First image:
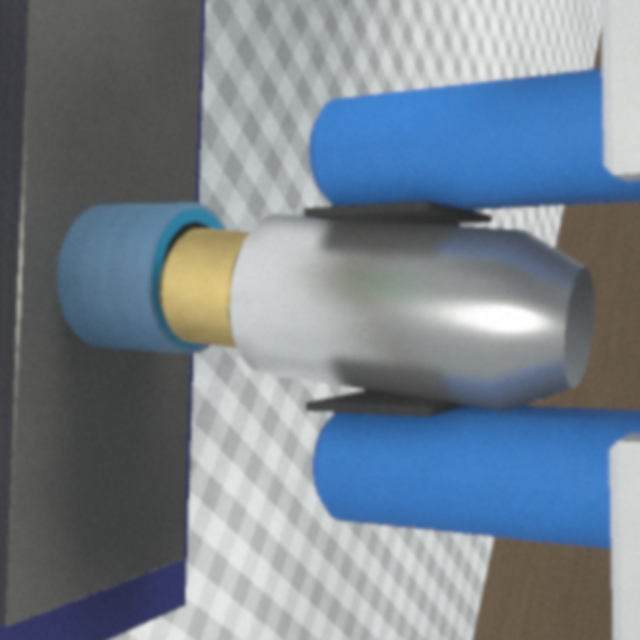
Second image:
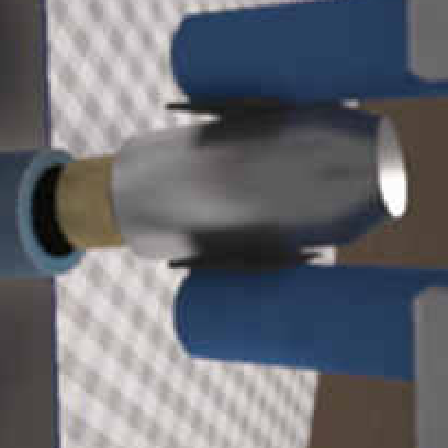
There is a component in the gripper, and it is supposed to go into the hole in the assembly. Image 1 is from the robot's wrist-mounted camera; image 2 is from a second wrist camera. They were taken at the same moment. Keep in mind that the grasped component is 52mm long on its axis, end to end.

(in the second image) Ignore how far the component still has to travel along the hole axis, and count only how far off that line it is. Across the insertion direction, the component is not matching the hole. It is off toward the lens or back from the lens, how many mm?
Back from the lens, 3.4 mm.
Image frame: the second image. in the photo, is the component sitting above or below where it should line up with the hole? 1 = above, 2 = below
1
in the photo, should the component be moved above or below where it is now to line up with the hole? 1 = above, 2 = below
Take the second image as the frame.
2
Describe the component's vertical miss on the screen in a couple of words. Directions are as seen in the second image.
Too far up
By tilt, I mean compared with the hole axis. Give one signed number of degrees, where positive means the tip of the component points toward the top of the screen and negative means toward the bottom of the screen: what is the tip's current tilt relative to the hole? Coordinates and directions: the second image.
-4
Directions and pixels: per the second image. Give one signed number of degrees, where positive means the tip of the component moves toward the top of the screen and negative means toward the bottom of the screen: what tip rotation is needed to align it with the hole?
4
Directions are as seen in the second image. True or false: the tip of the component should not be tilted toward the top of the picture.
False
